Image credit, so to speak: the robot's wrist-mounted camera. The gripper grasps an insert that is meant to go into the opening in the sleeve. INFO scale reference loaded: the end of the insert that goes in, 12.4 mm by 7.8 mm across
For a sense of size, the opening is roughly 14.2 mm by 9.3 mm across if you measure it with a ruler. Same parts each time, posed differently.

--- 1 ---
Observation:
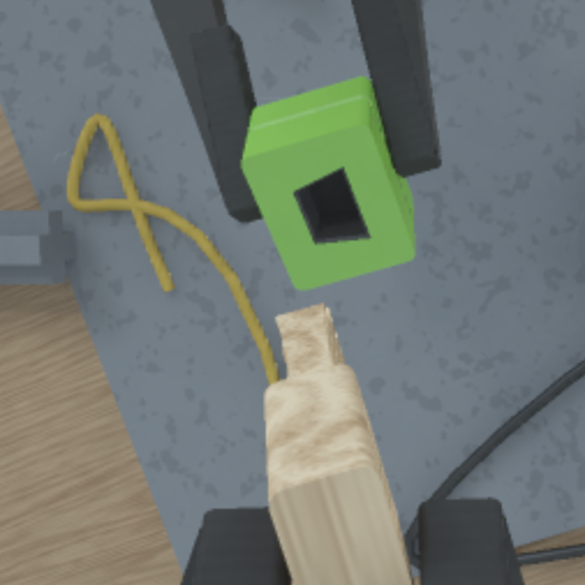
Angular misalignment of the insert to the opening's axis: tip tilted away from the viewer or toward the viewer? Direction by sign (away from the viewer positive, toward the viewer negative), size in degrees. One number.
+19
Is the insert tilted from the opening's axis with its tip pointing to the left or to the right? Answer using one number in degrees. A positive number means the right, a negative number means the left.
-4
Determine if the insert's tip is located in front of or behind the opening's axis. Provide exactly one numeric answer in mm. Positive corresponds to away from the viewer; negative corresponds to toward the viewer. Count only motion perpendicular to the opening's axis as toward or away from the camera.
-1
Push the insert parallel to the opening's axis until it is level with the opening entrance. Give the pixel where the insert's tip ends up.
[326, 203]

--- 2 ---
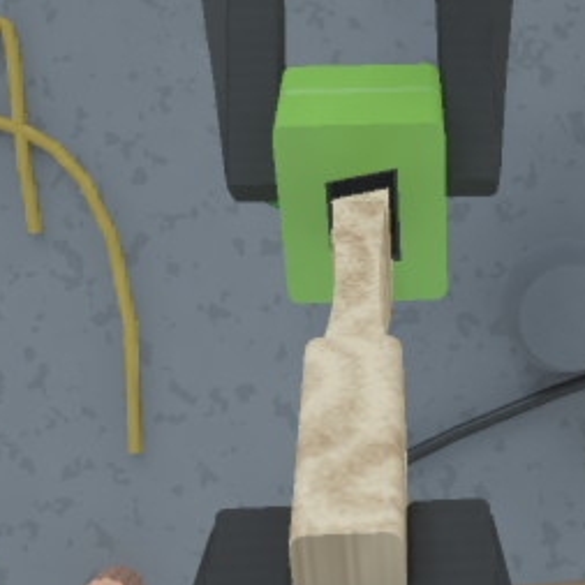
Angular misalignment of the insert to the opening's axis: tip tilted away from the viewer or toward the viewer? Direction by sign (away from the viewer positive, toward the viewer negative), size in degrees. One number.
0
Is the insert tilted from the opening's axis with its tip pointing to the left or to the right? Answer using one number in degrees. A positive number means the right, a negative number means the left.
0
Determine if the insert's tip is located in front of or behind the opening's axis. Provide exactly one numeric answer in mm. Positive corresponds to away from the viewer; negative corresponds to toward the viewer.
0
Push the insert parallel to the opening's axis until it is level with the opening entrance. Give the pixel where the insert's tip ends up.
[363, 216]

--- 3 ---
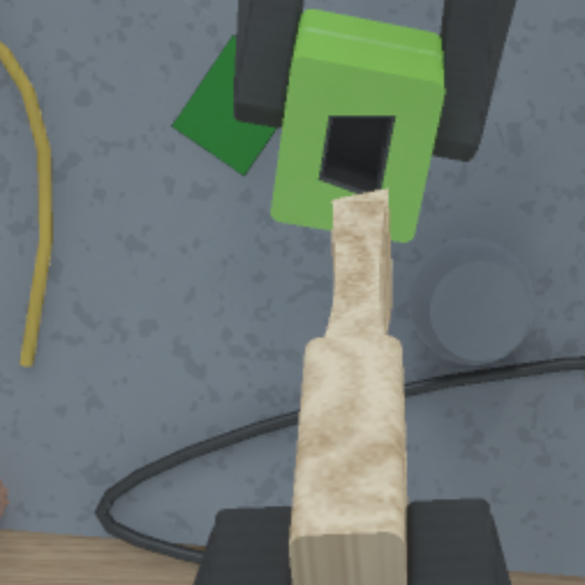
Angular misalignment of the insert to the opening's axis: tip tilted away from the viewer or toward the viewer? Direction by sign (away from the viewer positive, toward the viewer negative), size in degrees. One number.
0
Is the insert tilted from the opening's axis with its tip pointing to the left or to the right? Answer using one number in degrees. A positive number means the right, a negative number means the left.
-1
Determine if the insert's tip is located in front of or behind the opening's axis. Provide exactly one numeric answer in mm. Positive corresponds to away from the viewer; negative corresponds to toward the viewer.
-1
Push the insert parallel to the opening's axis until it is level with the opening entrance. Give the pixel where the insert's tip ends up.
[367, 150]

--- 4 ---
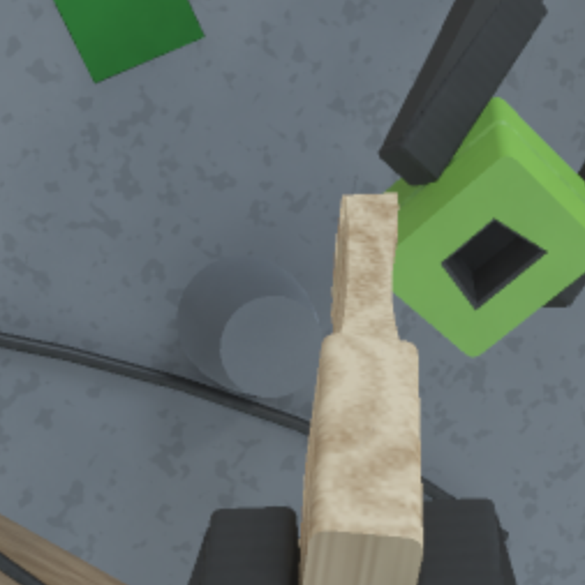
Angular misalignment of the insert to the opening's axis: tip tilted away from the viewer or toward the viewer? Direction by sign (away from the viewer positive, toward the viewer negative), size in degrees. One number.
0
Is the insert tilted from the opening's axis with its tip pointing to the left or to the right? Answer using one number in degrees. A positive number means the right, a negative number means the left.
0
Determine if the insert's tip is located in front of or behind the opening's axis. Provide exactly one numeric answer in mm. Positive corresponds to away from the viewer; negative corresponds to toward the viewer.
-12
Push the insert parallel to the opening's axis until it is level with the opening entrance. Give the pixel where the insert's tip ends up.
[365, 198]

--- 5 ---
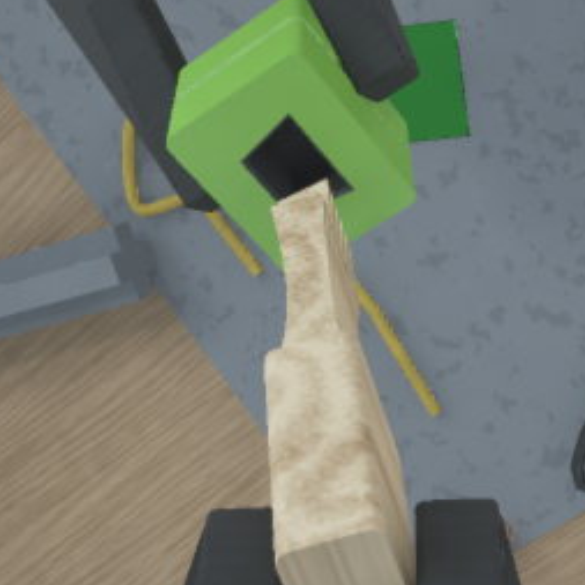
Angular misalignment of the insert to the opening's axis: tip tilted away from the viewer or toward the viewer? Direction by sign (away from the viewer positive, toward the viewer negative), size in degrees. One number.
+3
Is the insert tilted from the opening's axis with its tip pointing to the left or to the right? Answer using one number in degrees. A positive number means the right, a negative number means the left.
-3
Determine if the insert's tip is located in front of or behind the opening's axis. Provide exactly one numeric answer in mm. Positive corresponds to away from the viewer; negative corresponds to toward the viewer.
+5
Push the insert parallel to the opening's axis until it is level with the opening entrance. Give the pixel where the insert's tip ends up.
[312, 199]

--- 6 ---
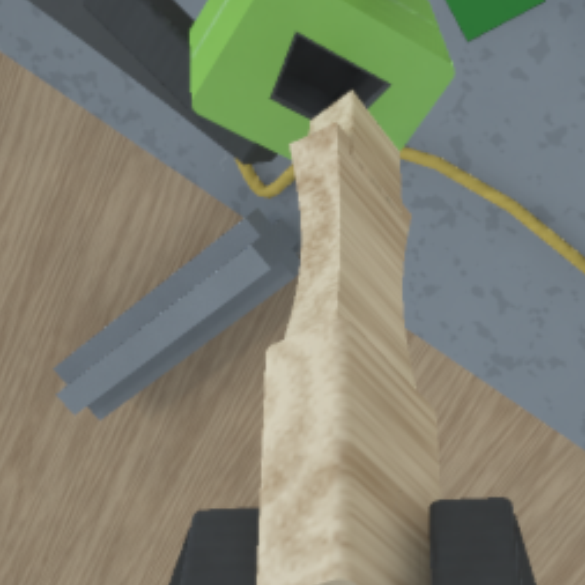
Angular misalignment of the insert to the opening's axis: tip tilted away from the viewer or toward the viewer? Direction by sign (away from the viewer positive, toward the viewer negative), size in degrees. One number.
-9
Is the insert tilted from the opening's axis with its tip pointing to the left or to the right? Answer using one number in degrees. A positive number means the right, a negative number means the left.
+7
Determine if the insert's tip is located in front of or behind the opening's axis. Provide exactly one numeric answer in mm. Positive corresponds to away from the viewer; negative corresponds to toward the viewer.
+4
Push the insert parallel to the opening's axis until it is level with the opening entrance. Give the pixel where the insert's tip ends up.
[347, 108]

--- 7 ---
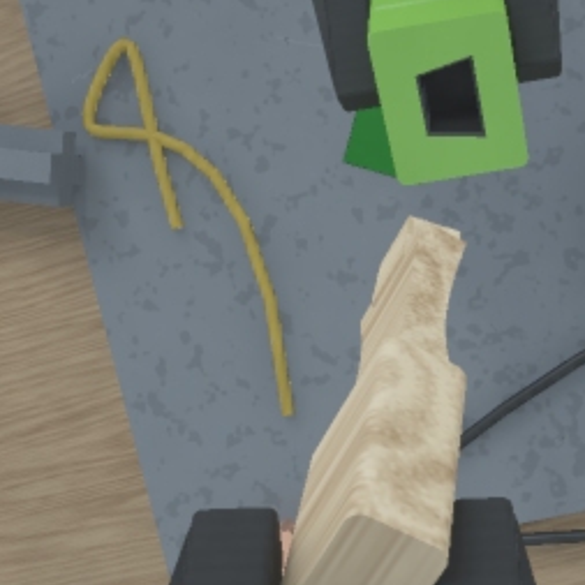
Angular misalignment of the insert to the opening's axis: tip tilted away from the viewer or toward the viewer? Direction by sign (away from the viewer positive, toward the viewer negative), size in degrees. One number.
+3
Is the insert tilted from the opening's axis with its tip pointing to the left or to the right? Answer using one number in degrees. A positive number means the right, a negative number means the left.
+5
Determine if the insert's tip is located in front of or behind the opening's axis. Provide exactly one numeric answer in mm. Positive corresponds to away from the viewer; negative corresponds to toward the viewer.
+4
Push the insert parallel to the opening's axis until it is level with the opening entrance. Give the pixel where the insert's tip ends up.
[417, 123]

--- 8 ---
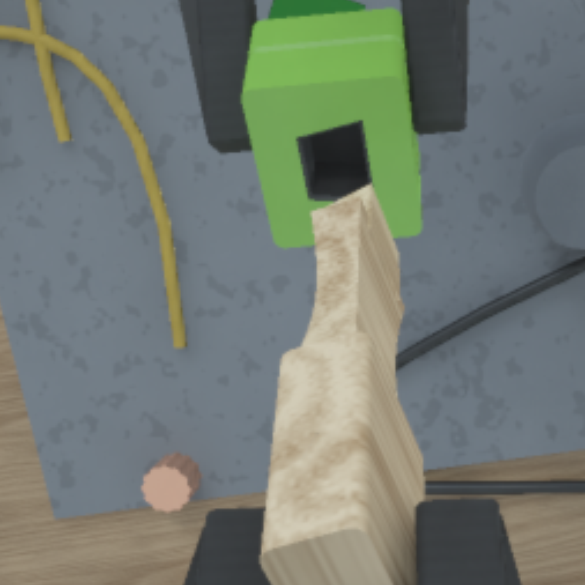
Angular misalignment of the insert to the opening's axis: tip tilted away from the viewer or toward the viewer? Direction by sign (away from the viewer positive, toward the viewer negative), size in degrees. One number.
+7
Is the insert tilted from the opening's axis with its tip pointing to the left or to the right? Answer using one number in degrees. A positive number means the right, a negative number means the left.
0
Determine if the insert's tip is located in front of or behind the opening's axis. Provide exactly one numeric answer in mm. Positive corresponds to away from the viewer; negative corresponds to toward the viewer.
-1
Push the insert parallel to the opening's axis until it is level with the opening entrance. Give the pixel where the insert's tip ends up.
[361, 162]
